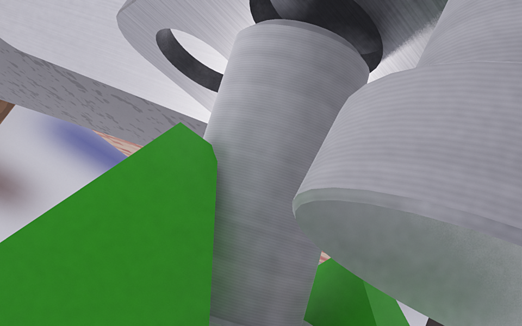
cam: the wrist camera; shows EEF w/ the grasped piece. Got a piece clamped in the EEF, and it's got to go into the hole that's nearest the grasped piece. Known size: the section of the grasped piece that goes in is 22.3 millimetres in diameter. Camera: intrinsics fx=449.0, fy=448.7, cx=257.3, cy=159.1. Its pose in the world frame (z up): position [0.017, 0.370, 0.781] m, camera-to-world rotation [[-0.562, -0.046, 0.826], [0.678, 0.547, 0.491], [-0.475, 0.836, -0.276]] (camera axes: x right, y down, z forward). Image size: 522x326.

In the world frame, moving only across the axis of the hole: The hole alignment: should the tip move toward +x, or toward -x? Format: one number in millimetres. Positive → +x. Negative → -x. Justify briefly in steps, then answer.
Move to the right ≈ -0.2 mm, along [-0.48, 0.88, 0.00]
Move away from the viewer ≈ -1.8 mm, along [0.88, 0.48, 0.00]
x: -0.2 × -0.48 + -1.8 × 0.88 = -1.5 mm
Answer: -1.5
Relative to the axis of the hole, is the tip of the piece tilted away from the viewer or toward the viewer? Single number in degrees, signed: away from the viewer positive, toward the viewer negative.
-7
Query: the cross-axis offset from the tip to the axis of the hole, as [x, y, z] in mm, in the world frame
[-1.5, -1.0, 0.0]
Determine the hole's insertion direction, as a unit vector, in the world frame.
[0.00, 0.00, -1.00]
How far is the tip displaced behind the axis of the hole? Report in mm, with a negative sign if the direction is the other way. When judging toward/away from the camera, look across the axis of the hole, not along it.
1.8
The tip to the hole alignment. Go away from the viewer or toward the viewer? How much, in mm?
toward, 1.8 mm
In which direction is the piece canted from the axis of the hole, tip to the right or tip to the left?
left
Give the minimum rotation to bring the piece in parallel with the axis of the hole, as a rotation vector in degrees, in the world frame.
[15, 0, 0]
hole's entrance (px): [313, 31]
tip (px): [304, 49]
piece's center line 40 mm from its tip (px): [232, 293]
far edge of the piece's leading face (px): [292, 66]
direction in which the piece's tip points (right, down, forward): [0.28, -0.95, 0.15]
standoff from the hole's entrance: 2.5 mm
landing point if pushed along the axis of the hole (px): [310, 37]
